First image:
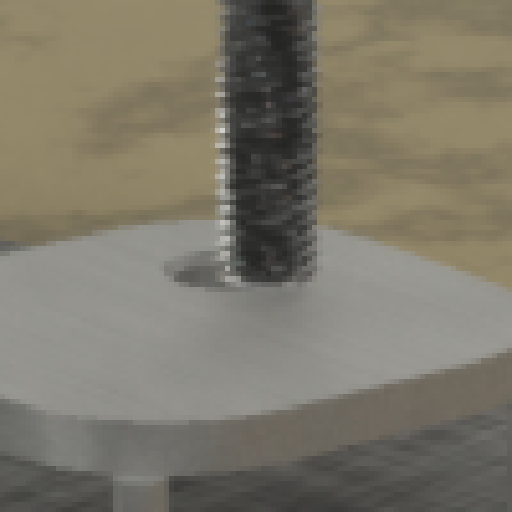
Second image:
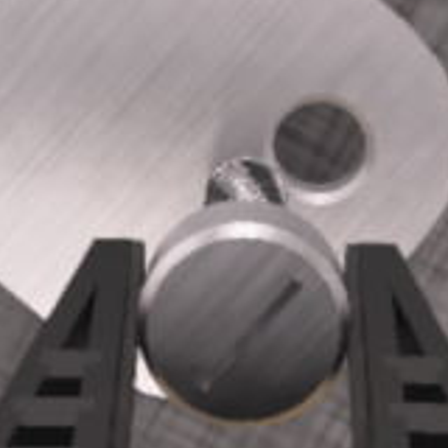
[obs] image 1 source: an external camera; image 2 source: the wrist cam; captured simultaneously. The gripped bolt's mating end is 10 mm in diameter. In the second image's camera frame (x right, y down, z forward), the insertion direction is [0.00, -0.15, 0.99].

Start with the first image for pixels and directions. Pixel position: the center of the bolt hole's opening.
(231, 269)
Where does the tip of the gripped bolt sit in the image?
(267, 276)
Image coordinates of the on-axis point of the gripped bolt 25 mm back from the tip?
(268, 25)
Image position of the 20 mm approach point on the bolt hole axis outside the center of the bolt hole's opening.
(233, 71)
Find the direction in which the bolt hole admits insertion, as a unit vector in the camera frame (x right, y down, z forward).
[-0.03, 0.98, 0.18]
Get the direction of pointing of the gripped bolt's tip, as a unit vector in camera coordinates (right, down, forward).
[-0.03, 0.98, 0.18]
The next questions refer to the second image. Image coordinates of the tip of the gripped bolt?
(246, 196)
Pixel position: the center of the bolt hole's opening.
(319, 149)
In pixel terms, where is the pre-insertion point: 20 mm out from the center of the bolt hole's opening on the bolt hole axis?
(328, 195)
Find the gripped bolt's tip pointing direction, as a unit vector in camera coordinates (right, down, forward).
[0.00, -0.15, 0.99]
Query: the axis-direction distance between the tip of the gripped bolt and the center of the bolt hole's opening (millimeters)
2.1 mm
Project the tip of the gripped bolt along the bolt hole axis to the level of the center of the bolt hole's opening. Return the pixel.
(246, 191)
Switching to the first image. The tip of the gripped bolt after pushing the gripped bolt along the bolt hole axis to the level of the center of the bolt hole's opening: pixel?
(267, 298)
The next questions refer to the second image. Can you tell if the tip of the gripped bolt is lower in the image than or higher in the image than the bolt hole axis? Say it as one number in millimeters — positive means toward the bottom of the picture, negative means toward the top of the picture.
5.2
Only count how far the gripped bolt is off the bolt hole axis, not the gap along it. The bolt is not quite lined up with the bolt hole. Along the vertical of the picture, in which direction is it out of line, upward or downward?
Downward
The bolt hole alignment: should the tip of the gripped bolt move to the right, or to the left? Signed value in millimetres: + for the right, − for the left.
8.8
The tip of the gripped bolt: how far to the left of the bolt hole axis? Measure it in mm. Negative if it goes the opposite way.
8.8
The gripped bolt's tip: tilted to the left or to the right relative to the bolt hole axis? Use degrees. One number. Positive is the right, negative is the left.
0
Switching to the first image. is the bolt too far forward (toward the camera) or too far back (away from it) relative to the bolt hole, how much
too far forward, 9.6 mm
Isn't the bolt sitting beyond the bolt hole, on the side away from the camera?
No
